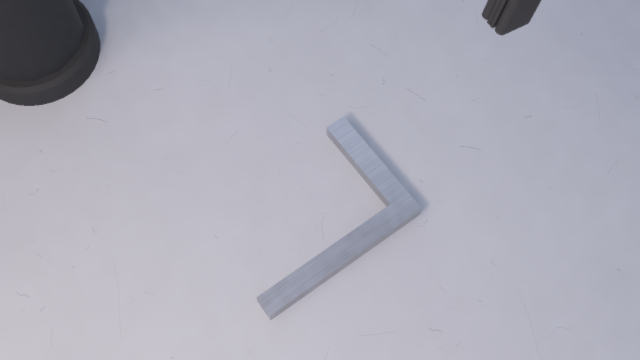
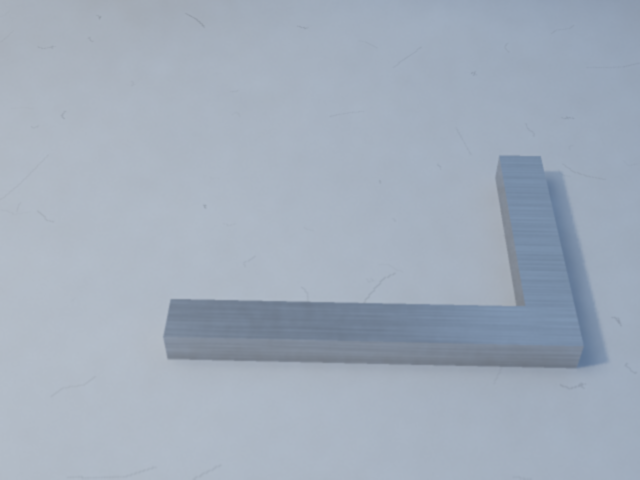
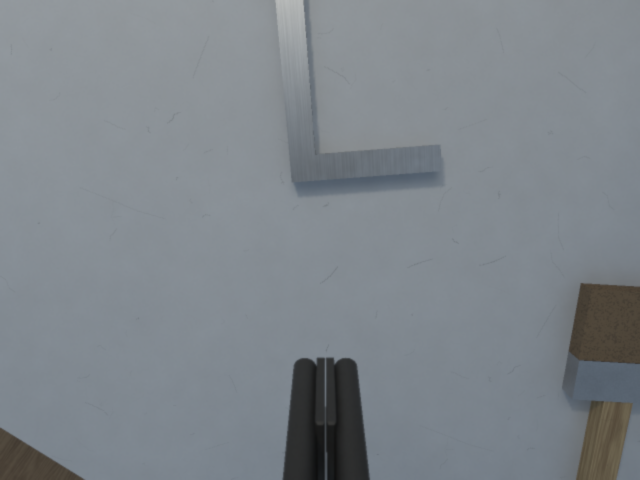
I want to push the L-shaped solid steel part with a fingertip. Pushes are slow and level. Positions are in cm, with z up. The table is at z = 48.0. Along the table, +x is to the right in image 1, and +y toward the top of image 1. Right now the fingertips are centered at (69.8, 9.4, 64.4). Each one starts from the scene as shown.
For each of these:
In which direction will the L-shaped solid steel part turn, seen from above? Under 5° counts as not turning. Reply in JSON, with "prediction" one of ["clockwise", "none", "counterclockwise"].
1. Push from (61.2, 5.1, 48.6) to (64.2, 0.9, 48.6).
{"prediction": "counterclockwise"}
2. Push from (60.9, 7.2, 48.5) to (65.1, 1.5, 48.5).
{"prediction": "none"}
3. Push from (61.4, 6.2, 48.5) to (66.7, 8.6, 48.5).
{"prediction": "clockwise"}
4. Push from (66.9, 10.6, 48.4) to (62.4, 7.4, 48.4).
{"prediction": "counterclockwise"}
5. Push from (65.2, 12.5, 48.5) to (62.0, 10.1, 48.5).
{"prediction": "counterclockwise"}
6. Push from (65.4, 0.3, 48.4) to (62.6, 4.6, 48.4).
{"prediction": "none"}
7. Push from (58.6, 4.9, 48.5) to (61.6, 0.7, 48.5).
{"prediction": "counterclockwise"}
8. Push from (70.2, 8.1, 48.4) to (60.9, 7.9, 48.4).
{"prediction": "counterclockwise"}
